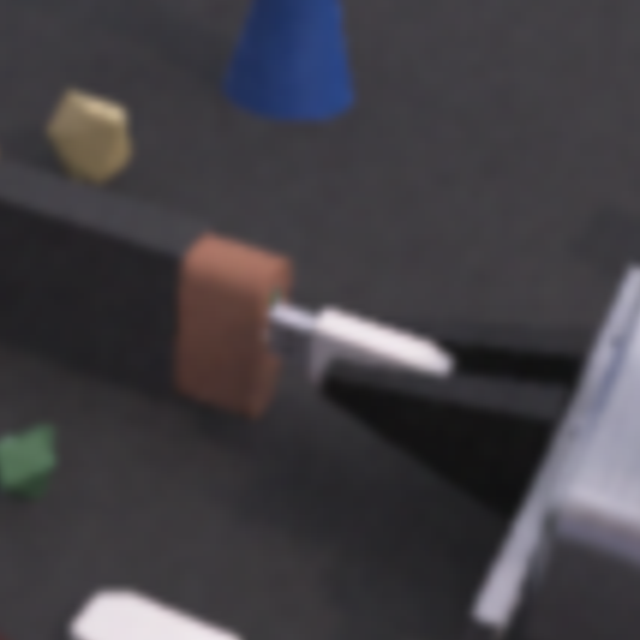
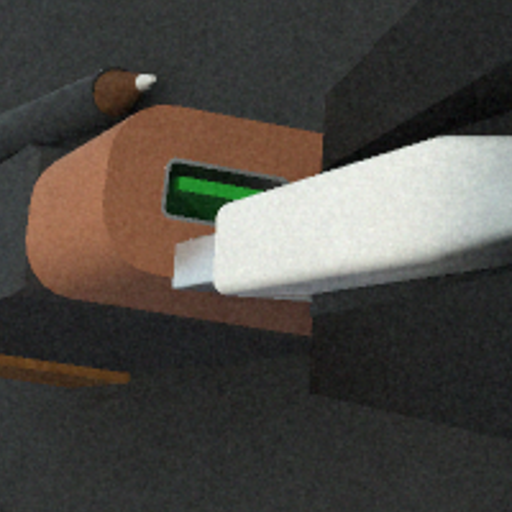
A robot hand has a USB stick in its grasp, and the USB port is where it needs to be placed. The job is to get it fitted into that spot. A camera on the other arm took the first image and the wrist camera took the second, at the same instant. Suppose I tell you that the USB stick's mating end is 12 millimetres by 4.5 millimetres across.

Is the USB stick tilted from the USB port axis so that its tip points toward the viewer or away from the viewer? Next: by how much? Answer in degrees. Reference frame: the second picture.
Away, 0.7 degrees
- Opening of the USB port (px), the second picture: (226, 197)
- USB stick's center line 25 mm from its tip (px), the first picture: (368, 362)
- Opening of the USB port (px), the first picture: (274, 311)
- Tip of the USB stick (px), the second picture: (230, 270)
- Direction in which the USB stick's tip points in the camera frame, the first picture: [-0.89, -0.28, 0.35]
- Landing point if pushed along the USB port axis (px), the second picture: (214, 274)
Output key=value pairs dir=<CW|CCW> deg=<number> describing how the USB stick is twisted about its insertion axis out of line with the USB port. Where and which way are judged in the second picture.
dir=CCW deg=4.7
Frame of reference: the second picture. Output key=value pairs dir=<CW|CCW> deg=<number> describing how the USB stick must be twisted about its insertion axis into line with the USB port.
dir=CW deg=4.7
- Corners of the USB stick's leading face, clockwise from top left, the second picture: (174, 243), (288, 252), (285, 297), (171, 289)
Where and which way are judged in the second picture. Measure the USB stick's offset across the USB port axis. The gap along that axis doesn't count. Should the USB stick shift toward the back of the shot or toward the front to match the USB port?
Toward the back
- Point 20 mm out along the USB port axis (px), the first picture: (349, 335)
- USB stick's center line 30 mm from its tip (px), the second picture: (450, 226)
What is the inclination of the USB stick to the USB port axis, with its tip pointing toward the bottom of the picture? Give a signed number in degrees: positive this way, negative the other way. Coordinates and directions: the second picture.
-1.4
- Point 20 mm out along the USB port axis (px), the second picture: (353, 150)
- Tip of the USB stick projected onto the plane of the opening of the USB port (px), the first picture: (261, 325)
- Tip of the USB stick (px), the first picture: (272, 329)
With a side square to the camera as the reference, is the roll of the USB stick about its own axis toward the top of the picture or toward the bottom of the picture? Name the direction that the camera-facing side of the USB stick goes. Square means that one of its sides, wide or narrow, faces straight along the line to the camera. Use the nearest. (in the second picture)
Up
